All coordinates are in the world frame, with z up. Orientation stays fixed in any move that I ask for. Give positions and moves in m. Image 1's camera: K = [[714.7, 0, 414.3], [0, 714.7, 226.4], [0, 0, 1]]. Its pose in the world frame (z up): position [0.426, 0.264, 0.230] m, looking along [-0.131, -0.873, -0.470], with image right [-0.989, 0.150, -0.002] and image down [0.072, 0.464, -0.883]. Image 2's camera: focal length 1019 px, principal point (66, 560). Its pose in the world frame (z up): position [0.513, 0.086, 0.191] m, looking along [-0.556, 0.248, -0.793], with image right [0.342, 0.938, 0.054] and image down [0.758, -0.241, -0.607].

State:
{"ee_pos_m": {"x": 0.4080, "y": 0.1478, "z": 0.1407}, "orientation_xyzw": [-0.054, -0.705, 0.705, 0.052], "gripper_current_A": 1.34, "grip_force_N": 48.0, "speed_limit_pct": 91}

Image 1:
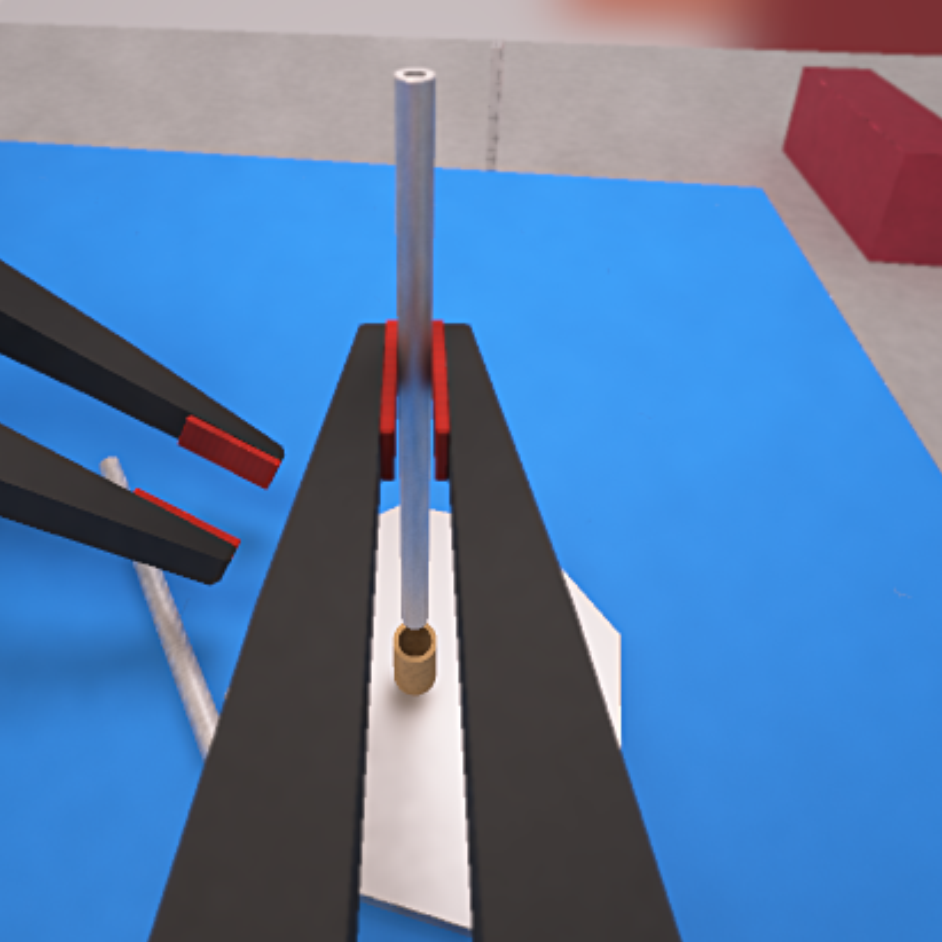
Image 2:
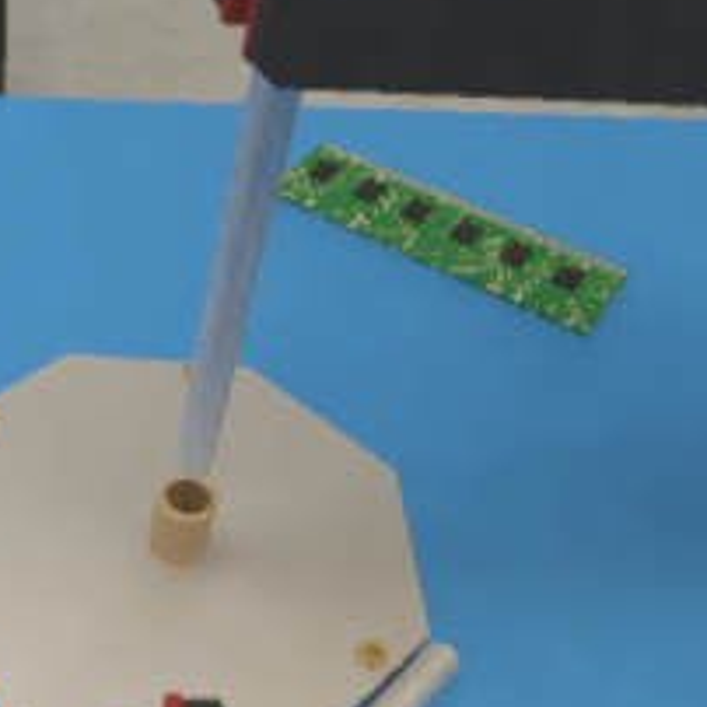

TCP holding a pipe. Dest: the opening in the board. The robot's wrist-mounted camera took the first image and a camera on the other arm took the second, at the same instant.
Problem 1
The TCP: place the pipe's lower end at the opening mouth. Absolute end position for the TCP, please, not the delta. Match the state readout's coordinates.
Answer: {"x": 0.4081, "y": 0.1483, "z": 0.1317}
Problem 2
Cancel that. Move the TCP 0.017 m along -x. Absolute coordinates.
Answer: {"x": 0.3910, "y": 0.1478, "z": 0.1407}
